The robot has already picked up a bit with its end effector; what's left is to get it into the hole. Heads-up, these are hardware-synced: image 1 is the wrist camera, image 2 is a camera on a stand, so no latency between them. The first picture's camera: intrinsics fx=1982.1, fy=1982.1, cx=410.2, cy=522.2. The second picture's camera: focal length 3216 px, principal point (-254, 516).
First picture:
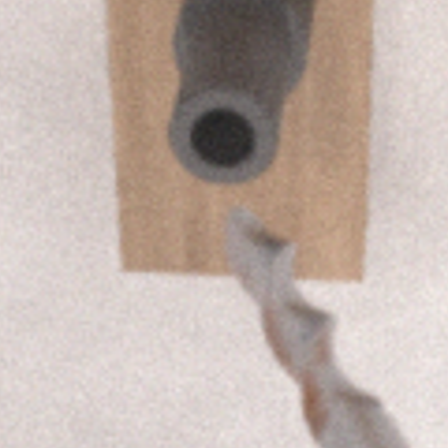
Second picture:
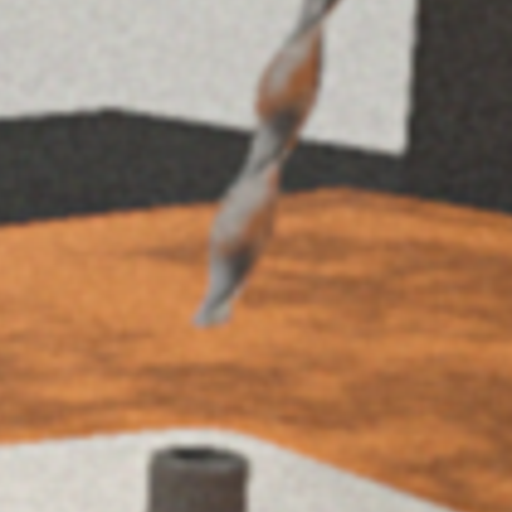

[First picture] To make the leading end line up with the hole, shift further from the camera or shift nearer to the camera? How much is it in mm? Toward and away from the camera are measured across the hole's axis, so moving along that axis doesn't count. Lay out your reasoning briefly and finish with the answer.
The first picture: leading end at (250, 231), hole at (223, 138)
The second picture: leading end at (211, 319), hole at (199, 455)
Let g be the gap along the axis, d the offset away from the first picture's camera, and s the offset to the right in the first picture
s ≈ 4.5 mm
In the first picture it looks 8.8 mm out along the axis: 0.48 g + 0.88 d - 0.02 s = 8.8
In the second picture it looks 16.1 mm out along the axis: 0.97 g - 0.04 d - 0.23 s = 16.1
Solving: g = 17.7 mm, d = 0.5 mm
Final answer: nearer, 0.5 mm

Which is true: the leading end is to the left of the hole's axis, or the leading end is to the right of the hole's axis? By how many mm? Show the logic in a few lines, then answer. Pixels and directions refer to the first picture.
Leading end at (250, 231), hole at (223, 138)
Gap along the axis ≈ 17.6 mm
Pushed straight in, it lands at (263, 149)
Its miss has a component of 41.2 px to the right
Scale that way ≈ 9.06 px/mm
Offset = 41.2 / 9.06 = 4.5 mm
Final answer: right, 4.5 mm

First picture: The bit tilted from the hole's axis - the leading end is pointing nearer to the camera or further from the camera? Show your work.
Leading end at (250, 231)
30 mm back along its center line: (314, 354)
If it were straight, that would be at (224, 399)
The difference has a component of 50.9 px nearer to the camera
At about 8.85 px/mm, that's 50.9 / 8.85 = 5.8 mm
Its rear end leans asin(5.8 / 30) = 11° that way, so its leading end points further from the camera
Final answer: further

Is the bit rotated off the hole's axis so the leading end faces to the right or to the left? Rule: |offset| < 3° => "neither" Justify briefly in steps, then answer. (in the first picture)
Leading end at (250, 231)
30 mm back along its center line: (314, 354)
If it were straight, that would be at (224, 399)
The difference has a component of 80.1 px to the right
At about 10.86 px/mm, that's 80.1 / 10.86 = 7.4 mm
Its rear end leans asin(7.4 / 30) = 14° that way, so its leading end points to the left
Final answer: left
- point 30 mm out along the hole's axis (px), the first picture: (195, 284)
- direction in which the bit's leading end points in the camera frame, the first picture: [-0.26, -0.50, 0.83]
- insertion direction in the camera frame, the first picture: [0.02, -0.63, 0.77]
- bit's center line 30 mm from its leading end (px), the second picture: (289, 87)
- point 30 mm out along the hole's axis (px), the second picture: (214, 209)
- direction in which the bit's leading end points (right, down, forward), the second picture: [-0.22, 0.85, 0.47]
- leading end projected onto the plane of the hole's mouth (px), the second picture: (203, 464)
